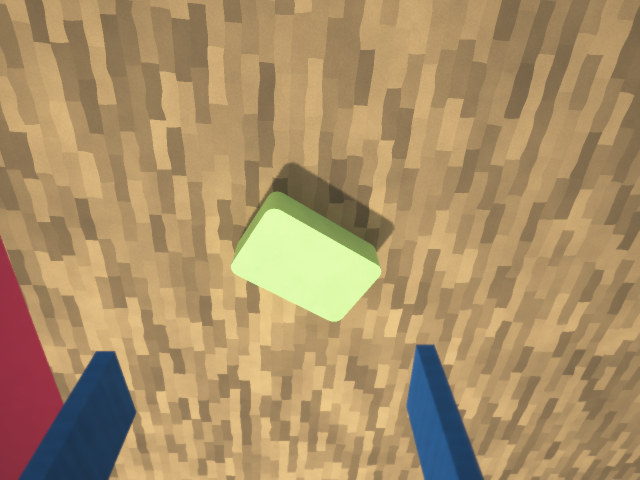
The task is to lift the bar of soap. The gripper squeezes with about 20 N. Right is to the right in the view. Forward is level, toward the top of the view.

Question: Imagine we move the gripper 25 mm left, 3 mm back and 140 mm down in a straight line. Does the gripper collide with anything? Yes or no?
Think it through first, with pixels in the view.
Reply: Path of the gripper's tip: [270, 376] to [245, 172]
Height above the table: 160 mm to 20 mm
Nothing is in the way.
Answer: No
